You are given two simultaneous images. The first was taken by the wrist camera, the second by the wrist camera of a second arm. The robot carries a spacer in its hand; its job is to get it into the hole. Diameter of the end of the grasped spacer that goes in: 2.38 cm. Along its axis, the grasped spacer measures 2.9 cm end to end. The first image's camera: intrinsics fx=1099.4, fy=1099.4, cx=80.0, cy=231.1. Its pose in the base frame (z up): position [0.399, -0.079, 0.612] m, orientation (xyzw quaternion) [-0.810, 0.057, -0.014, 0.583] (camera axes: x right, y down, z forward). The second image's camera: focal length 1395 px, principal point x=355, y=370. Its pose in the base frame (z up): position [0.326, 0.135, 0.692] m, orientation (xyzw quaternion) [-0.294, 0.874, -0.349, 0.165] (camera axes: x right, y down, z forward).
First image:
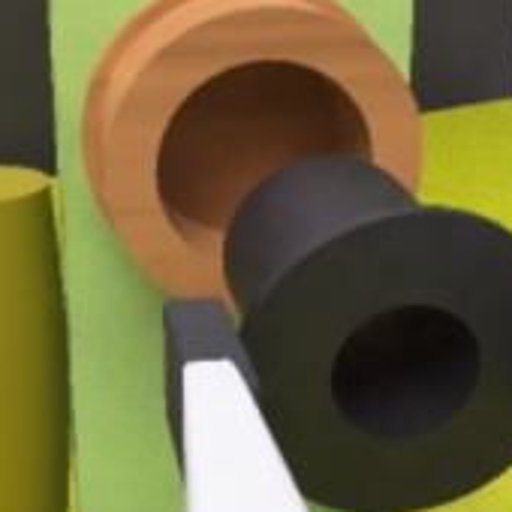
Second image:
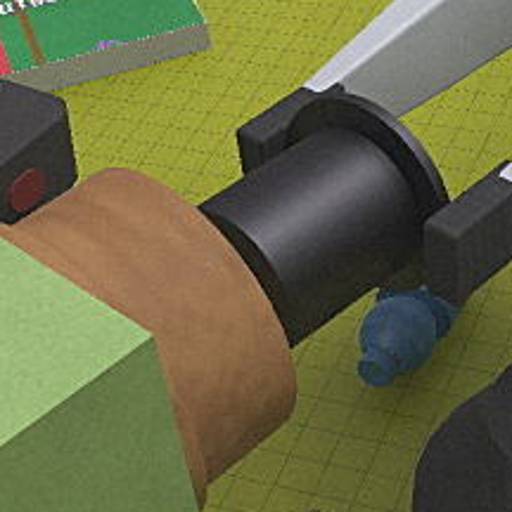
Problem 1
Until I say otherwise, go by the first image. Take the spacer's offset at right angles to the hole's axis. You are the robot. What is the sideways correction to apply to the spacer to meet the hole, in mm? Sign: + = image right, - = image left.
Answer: -5 mm
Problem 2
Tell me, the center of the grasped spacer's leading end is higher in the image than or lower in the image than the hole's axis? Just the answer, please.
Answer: lower
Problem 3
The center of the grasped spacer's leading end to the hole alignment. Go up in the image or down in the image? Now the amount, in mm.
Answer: up, 7 mm
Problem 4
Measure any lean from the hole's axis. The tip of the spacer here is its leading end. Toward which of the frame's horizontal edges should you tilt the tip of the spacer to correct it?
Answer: Toward the bottom edge
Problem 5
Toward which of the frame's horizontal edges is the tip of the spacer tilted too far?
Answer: Toward the top edge
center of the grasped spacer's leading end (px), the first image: x=322, y=251
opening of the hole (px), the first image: x=264, y=168
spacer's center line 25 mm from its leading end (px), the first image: x=391, y=352
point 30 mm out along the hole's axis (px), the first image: x=326, y=248
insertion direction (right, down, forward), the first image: [-0.05, -0.32, 0.95]
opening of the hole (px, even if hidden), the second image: x=185, y=304
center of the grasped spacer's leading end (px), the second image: x=231, y=286
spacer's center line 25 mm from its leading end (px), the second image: x=352, y=204
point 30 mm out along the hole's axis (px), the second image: x=343, y=189
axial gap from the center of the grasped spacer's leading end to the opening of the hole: 11 mm
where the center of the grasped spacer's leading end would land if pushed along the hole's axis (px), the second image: x=171, y=330
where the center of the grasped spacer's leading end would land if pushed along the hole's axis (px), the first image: x=299, y=221
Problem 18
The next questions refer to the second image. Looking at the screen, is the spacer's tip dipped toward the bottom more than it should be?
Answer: No
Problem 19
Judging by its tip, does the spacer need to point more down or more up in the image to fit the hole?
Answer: down
